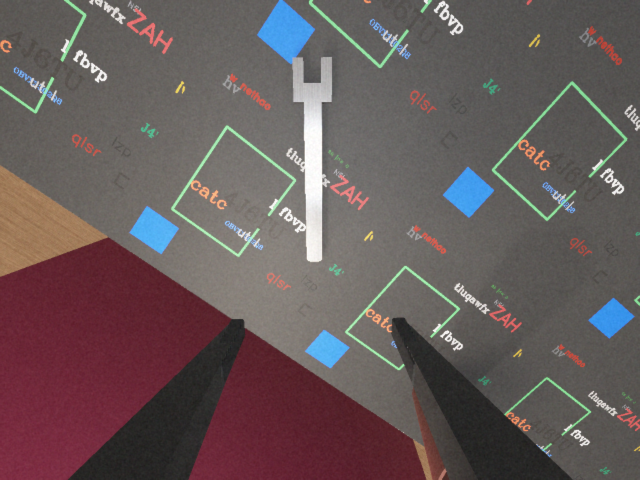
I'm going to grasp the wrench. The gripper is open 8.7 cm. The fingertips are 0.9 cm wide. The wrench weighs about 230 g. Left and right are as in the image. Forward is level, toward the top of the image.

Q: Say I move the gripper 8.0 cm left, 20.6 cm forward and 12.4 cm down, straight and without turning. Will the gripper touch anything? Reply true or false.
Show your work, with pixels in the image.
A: Path of the gripper's tip: (318, 326) to (220, 21)
Height above the table: 13.9 cm to 1.5 cm
Nothing is in the way.
Answer: false

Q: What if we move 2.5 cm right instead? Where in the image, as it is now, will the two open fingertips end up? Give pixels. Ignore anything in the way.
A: (286, 327) and (432, 326)

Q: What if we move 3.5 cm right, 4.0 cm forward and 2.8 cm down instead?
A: (305, 248) and (439, 247)
